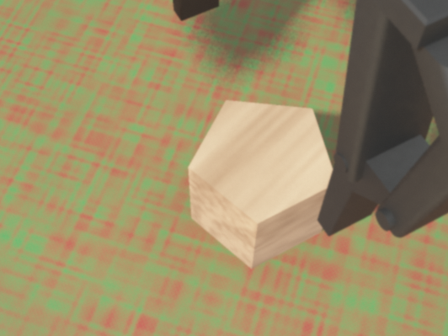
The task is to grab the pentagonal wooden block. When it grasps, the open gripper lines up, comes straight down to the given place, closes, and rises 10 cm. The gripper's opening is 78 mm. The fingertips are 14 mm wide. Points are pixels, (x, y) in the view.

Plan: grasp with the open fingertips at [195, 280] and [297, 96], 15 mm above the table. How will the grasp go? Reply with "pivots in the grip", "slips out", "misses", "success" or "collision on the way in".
success
